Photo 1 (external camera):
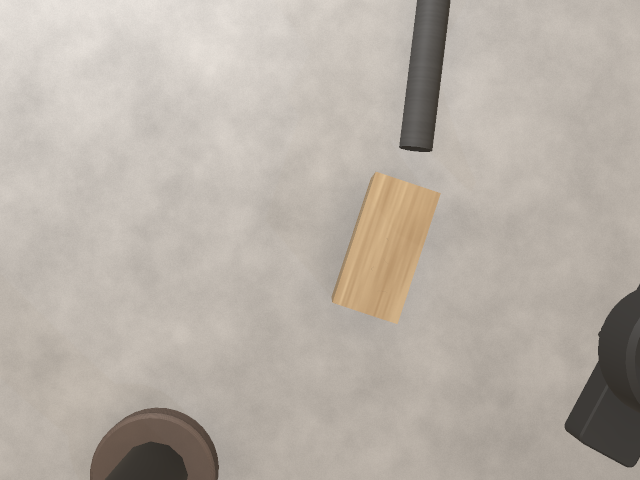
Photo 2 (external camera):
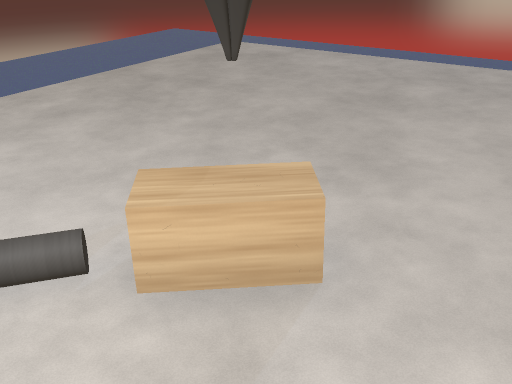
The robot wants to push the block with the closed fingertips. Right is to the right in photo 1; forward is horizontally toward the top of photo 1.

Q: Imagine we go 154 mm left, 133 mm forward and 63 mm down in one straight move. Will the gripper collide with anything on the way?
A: Yes.
